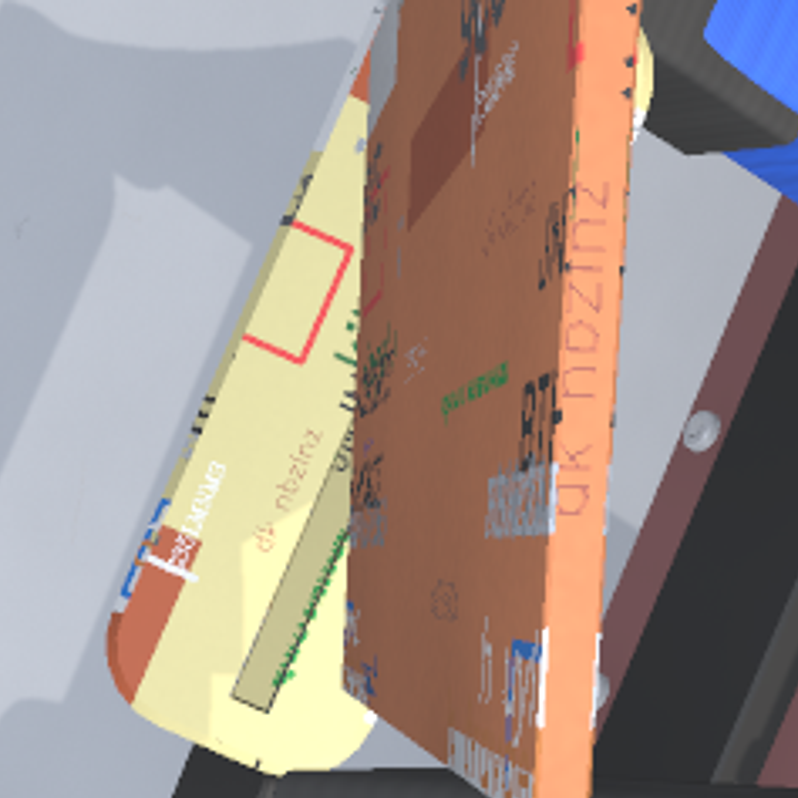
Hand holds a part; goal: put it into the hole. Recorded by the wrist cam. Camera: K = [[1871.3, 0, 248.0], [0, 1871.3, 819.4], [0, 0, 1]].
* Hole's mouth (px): (368, 433)
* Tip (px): (369, 376)
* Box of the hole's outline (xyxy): [228, 145, 512, 714]
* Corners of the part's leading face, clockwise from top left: (370, 47), (399, 48), (368, 690), (341, 689)
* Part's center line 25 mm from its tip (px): (408, 341)
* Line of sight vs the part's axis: 8 deg
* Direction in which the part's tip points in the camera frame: [-0.05, -0.14, 0.99]
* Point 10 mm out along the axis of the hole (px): (375, 417)
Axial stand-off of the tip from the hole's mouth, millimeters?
Unclear from nearly end-on: about 0 to 18 mm. A look from the side would settle it.
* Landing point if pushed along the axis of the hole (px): (360, 400)
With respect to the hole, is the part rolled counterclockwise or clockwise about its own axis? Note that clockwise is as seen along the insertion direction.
Counterclockwise
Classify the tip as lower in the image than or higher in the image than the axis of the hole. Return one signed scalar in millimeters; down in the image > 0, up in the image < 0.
-3.0
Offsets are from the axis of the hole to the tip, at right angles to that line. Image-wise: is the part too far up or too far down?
Too far up
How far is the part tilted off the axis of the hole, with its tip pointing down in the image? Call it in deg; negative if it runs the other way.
-4
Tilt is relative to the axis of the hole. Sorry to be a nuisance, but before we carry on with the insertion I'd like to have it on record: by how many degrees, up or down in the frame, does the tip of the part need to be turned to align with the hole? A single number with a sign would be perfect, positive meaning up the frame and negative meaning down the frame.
-4°
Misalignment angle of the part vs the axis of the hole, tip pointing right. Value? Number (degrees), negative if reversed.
-3
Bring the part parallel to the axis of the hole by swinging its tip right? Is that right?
Yes
